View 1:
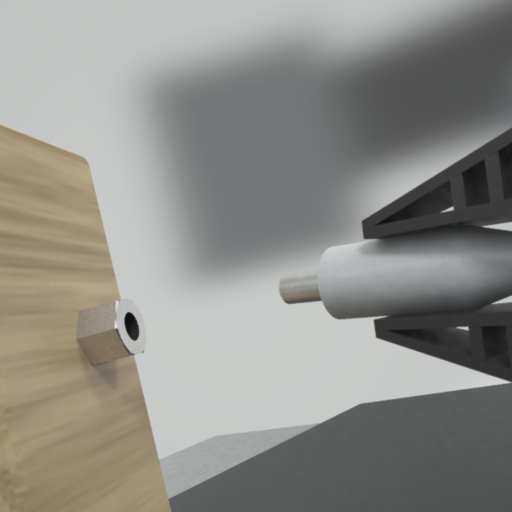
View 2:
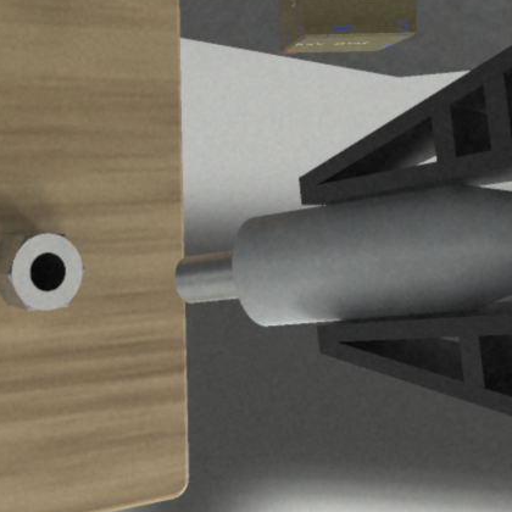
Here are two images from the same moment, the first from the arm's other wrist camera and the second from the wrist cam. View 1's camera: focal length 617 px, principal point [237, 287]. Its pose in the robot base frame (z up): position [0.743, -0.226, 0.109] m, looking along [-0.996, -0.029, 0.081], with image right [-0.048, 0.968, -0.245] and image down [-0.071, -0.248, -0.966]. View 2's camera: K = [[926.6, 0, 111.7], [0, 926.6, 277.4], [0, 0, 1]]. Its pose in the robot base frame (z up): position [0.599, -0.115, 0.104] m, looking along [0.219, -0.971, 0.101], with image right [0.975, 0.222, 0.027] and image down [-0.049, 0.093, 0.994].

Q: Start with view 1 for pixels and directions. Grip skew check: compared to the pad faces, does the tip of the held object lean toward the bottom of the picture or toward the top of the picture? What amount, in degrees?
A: 0°

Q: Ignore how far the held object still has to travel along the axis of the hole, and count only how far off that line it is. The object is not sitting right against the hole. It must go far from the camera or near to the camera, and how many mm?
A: Far from the camera, by 3 mm.

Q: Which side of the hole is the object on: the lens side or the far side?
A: the lens side

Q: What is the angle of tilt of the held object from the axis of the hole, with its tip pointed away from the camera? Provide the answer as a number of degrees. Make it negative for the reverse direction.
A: 23

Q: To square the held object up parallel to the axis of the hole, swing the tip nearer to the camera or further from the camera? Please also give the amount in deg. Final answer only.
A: nearer, 23°

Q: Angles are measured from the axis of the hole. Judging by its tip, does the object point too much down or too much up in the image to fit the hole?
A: up

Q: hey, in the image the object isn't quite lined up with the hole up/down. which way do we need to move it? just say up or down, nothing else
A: up

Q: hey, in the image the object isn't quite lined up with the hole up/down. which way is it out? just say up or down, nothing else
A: down

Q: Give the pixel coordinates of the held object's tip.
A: [284, 289]

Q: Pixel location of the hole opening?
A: [131, 326]

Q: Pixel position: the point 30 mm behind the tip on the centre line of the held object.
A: [448, 269]

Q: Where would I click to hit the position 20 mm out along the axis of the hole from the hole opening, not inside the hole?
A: [223, 301]

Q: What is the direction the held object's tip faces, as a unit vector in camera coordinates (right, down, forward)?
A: [-0.76, 0.10, 0.64]

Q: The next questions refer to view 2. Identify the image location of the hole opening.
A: [47, 272]

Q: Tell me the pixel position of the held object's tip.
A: [183, 280]

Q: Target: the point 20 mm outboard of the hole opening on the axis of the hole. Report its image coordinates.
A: [109, 283]

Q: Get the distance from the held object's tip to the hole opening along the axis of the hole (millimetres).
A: 33 mm

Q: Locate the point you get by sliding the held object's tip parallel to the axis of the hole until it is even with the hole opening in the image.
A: [66, 263]

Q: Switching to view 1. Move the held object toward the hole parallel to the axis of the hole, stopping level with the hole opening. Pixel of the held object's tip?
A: [125, 332]

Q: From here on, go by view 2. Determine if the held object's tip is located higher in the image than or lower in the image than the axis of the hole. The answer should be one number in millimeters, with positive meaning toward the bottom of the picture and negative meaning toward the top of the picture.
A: -2

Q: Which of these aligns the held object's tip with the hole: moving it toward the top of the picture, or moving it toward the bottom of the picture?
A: down
